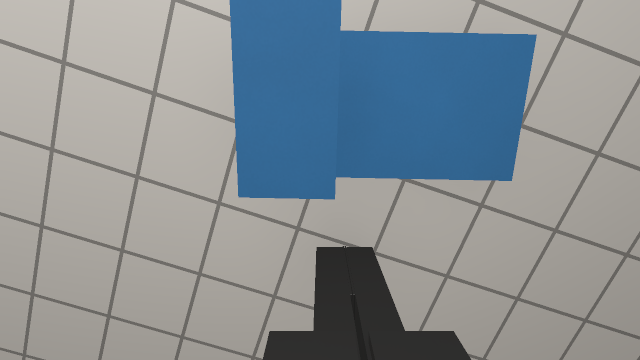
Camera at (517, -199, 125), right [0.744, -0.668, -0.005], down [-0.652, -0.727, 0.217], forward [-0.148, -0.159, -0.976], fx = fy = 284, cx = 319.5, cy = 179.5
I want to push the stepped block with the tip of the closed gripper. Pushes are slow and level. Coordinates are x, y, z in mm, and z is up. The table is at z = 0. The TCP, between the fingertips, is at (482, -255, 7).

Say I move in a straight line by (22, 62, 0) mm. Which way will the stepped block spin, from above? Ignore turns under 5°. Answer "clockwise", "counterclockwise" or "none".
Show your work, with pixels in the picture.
The push goes from (343, 263) to (286, 126).
In the picture, it goes mostly up.
The center of mass is at (355, 108).
The push's line passes left of the center of mass.
Pushing up, left of the center of mass, turns it clockwise.
Answer: clockwise
